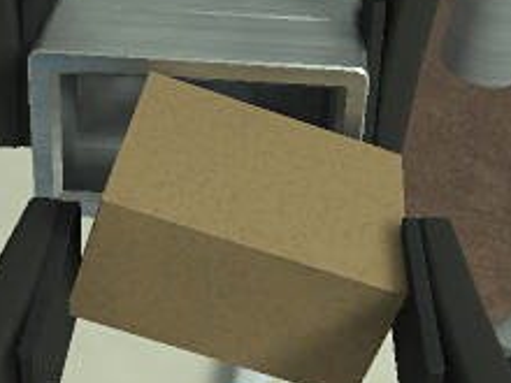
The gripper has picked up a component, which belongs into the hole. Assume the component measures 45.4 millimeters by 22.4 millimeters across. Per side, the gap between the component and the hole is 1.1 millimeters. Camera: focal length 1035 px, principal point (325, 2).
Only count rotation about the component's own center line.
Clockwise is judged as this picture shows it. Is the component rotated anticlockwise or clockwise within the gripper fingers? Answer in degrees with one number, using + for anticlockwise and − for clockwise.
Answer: -15
